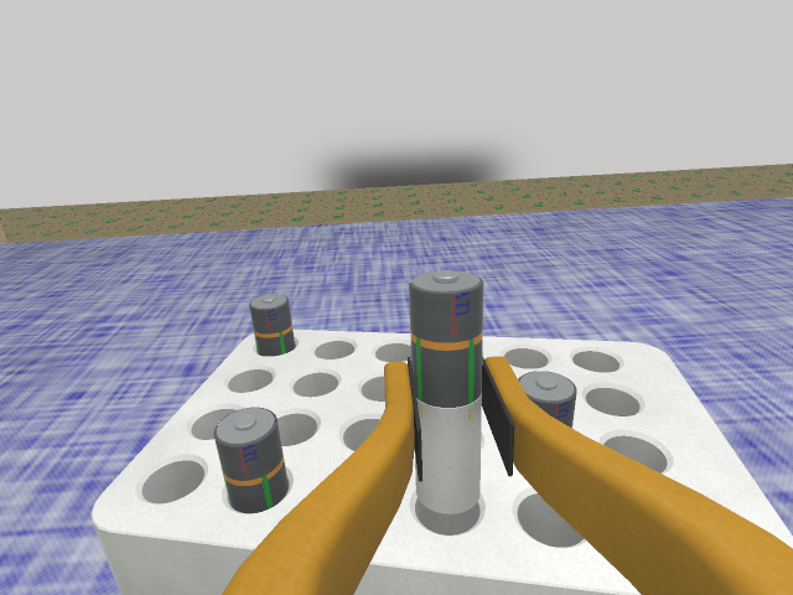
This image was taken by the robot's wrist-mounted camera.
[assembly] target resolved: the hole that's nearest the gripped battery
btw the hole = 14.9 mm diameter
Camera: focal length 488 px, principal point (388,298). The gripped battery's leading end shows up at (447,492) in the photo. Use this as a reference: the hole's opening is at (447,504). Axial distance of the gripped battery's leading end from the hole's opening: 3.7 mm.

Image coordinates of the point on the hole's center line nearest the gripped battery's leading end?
(447,491)
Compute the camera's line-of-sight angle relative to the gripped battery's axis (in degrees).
49°
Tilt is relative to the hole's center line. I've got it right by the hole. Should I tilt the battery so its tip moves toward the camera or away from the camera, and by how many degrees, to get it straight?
Tip away from the camera, 4°
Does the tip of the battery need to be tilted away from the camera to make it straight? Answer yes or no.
yes
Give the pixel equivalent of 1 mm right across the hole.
4.4
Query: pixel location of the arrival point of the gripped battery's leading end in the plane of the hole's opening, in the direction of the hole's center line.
(447,504)
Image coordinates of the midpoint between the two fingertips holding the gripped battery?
(444,376)
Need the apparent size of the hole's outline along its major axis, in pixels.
66 px
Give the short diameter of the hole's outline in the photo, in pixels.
51 px
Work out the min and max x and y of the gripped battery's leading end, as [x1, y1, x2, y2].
[416, 471, 479, 515]
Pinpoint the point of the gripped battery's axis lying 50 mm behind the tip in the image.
(445,280)
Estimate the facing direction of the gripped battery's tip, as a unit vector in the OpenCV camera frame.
[0.05, 0.94, 0.33]
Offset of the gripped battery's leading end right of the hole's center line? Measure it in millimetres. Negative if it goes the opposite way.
0
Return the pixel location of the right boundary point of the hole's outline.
(480,505)
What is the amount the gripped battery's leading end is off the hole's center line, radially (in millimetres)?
0 mm
